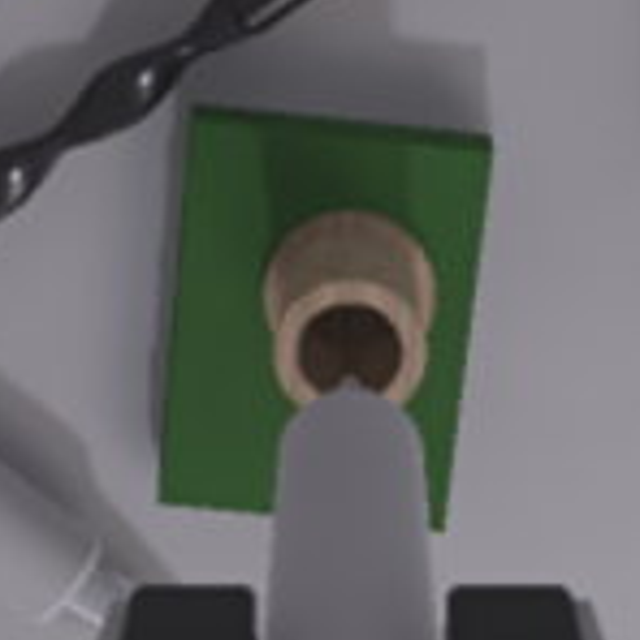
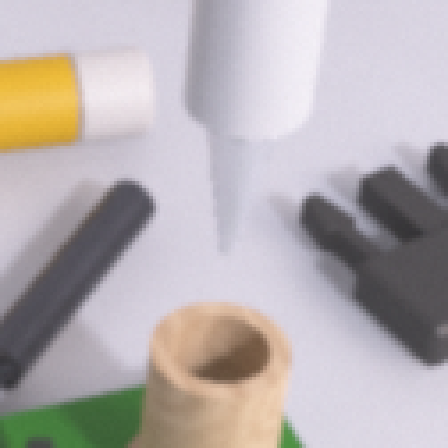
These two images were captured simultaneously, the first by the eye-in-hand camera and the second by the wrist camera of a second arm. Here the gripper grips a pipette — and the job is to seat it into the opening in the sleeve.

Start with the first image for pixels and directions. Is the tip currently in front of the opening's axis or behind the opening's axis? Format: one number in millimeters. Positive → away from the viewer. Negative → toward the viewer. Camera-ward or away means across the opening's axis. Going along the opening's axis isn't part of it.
-1.6
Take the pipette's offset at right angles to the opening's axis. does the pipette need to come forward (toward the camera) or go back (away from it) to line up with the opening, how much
back, 1.6 mm
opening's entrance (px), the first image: (349, 353)
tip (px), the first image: (350, 383)
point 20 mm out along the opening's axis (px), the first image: (349, 409)
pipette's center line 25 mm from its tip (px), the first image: (350, 463)
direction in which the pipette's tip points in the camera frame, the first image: [0.00, -0.32, 0.95]
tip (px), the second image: (227, 250)
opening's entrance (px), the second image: (220, 349)
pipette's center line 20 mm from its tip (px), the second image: (243, 121)
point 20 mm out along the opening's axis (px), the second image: (236, 229)
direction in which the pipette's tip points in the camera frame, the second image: [0.00, 0.70, 0.71]
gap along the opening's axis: 15.4 mm
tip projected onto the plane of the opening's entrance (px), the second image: (215, 341)
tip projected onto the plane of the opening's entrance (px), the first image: (350, 340)
